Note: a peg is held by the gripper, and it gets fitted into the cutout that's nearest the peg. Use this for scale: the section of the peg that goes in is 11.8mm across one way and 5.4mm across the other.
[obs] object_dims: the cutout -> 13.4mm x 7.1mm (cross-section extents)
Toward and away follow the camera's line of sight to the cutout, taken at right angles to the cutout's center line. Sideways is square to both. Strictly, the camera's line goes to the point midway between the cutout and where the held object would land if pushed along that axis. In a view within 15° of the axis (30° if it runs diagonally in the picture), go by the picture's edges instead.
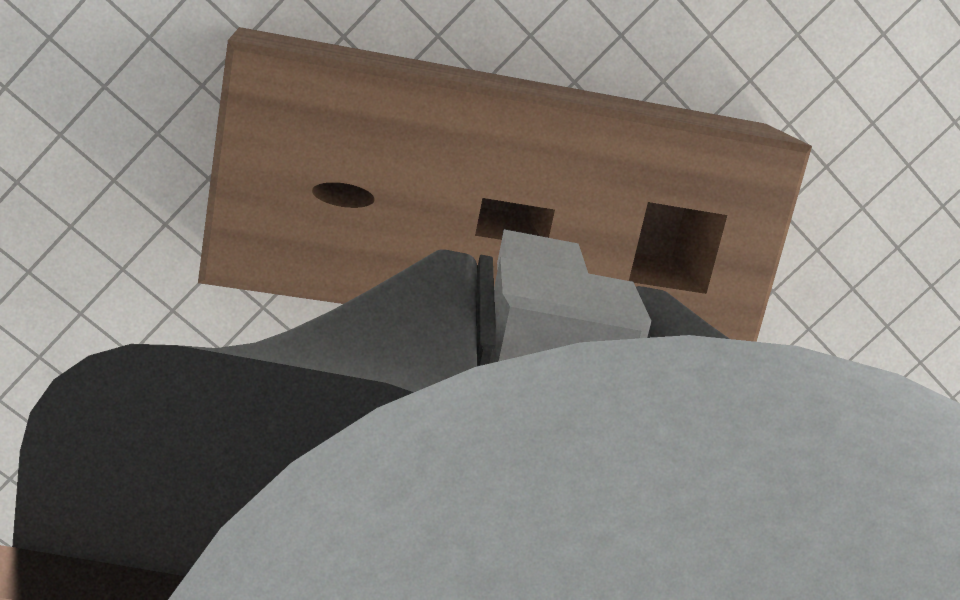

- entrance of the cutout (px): (515, 222)
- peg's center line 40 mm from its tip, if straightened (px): (592, 344)
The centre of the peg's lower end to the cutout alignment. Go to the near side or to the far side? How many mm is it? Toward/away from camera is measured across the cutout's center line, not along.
far side, 2.5 mm
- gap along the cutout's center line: 27.5 mm
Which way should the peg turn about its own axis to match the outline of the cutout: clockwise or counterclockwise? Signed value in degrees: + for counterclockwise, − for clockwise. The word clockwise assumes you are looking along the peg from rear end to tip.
0
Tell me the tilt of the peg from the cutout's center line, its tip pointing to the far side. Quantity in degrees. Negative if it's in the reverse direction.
5
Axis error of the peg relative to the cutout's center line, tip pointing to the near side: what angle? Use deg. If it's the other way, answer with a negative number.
-5
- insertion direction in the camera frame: [-0.12, -0.32, 0.94]
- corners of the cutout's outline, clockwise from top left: (482, 197), (555, 209), (546, 247), (474, 235)
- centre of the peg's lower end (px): (537, 252)
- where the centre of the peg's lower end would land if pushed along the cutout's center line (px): (511, 209)
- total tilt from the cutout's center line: 7°
